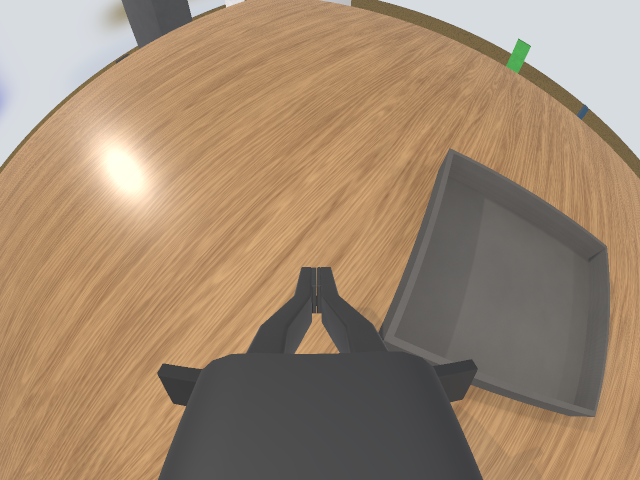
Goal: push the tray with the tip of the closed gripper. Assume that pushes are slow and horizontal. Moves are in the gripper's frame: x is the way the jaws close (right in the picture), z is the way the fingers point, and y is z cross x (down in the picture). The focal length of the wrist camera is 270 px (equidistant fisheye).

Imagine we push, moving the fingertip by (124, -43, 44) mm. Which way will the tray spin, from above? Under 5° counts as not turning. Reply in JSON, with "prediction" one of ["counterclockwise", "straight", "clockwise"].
{"prediction": "clockwise"}

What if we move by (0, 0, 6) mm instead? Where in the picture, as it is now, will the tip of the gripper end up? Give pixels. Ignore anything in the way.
(316, 275)
